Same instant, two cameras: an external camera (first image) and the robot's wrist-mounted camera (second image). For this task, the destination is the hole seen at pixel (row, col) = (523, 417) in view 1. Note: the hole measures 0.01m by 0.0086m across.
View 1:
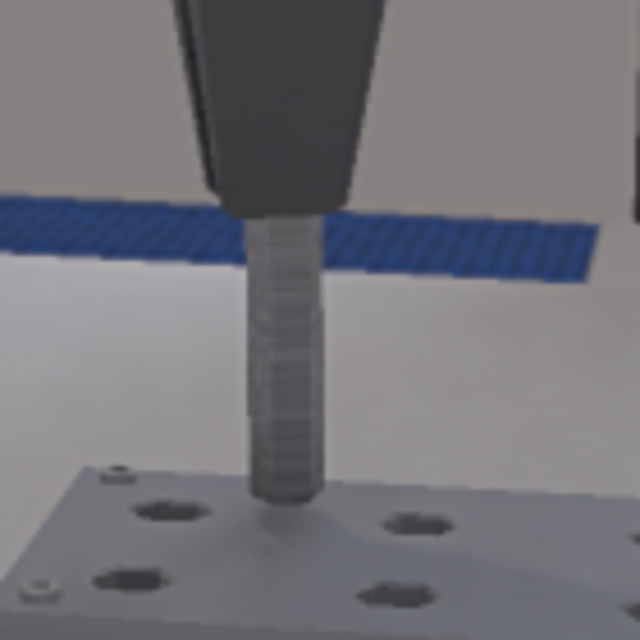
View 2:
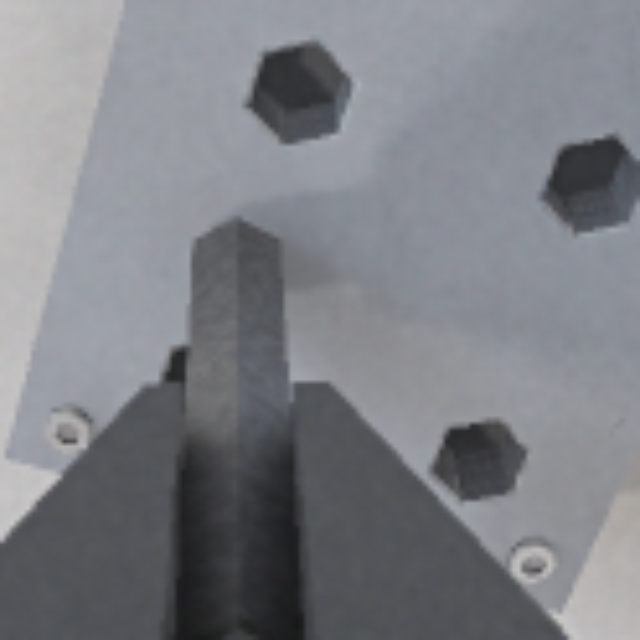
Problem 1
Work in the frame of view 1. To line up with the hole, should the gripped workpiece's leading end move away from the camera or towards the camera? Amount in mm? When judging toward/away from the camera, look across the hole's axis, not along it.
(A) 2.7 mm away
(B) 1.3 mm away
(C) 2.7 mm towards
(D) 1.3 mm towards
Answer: C
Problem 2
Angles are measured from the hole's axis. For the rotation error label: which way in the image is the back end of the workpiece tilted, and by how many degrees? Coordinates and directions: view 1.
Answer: Left, 2°
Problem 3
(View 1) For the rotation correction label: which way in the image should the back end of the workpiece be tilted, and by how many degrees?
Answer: Right, 2°
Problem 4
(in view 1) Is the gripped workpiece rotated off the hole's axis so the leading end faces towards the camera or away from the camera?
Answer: Away
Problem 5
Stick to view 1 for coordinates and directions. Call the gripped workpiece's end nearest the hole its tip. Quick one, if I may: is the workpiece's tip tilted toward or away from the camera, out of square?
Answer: Away
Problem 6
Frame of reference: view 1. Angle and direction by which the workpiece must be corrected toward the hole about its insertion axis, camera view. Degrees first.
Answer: 17° clockwise
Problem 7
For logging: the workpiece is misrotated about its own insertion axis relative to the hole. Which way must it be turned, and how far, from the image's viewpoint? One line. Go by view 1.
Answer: clockwise 17 degrees
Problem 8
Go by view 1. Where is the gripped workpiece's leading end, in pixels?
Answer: x=287, y=495
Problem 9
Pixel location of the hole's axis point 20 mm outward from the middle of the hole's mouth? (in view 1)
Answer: x=422, y=364
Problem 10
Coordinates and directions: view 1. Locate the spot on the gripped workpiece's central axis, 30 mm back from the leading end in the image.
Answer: x=284, y=258
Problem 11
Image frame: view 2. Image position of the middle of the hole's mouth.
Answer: x=300, y=96
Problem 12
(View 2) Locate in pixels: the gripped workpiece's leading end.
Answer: x=236, y=261
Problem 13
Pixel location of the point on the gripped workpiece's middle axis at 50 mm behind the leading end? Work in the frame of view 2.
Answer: x=238, y=543
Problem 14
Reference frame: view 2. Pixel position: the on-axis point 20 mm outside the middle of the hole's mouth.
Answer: x=300, y=163
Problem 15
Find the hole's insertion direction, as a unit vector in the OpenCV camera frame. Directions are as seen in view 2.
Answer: [0.03, -0.49, 0.87]
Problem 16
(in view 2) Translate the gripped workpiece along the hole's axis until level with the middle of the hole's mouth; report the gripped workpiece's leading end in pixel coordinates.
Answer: x=237, y=253
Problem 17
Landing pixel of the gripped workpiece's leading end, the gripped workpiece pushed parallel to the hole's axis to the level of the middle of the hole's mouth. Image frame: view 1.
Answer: x=286, y=513
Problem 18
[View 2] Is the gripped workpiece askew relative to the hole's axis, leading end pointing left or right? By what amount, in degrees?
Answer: Left, 2 degrees
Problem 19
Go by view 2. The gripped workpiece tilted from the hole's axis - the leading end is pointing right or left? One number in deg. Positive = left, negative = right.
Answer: 2
